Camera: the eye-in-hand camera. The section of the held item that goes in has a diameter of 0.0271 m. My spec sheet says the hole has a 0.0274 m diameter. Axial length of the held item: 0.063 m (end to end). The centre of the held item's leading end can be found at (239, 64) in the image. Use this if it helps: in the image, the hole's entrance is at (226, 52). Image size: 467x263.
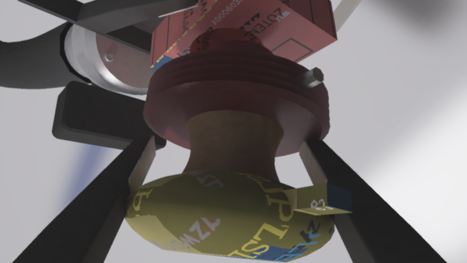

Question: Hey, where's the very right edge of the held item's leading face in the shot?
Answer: (276, 65)

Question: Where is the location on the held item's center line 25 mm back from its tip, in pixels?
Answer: (234, 129)

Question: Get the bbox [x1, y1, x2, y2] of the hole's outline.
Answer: [189, 27, 263, 72]

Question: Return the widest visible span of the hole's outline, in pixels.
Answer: 74 px

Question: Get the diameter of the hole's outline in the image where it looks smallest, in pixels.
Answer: 45 px

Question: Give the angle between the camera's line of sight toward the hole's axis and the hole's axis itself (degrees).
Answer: 55°

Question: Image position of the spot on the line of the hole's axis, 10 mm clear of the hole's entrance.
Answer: (227, 76)

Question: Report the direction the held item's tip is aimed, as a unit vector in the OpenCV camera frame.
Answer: [0.09, -0.92, 0.39]

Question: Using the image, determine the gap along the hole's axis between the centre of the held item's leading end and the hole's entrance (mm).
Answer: 7.0 mm

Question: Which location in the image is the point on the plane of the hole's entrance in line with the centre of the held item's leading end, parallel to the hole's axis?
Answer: (239, 47)

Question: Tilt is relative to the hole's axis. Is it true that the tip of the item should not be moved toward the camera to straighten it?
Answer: No

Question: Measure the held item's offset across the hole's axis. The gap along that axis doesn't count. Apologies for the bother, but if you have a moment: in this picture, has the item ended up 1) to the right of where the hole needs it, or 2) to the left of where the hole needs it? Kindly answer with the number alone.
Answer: 1

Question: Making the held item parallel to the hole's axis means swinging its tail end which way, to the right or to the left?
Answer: right

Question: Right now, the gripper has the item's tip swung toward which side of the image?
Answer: Right

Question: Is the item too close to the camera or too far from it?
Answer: Too close

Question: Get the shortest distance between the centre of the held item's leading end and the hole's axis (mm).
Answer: 5.4 mm
